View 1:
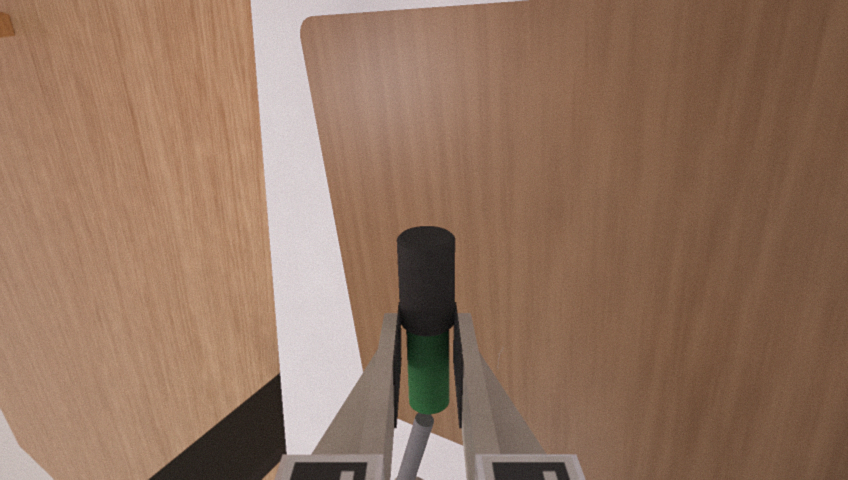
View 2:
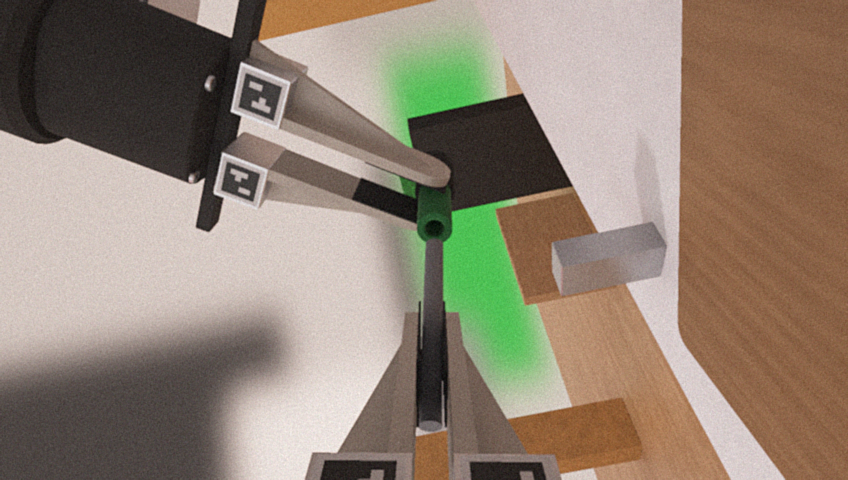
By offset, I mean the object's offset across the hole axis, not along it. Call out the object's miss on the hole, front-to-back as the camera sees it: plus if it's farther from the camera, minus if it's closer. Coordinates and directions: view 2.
+2 mm
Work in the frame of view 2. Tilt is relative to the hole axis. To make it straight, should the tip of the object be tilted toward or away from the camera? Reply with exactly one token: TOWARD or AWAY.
AWAY
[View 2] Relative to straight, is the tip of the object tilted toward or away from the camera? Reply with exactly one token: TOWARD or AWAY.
TOWARD
